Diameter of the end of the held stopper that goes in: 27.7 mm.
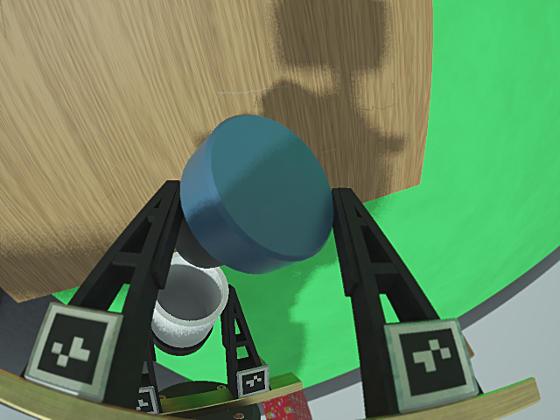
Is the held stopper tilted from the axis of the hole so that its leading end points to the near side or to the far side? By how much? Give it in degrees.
Far side, 7°
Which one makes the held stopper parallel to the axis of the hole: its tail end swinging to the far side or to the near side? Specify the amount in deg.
Far side, 7°
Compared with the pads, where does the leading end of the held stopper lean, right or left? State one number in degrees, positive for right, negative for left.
-34
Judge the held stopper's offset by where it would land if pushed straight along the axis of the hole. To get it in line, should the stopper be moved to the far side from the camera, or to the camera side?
To the camera side, 7.6 mm.
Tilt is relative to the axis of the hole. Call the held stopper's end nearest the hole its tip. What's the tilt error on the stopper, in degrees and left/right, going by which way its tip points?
19° left
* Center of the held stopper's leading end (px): x=203, y=233
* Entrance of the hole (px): x=188, y=287
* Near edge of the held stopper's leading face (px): x=192, y=265
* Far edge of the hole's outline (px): x=197, y=257
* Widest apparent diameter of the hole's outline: 70 px
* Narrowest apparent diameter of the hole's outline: 63 px
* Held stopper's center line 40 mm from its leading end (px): x=278, y=181
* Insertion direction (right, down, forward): [-0.33, 0.59, 0.74]
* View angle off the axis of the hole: 23°
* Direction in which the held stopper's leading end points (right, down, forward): [-0.60, 0.36, 0.71]
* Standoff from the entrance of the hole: 28.6 mm
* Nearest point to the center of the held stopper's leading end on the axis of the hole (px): x=198, y=252
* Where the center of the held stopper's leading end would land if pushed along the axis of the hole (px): x=192, y=270
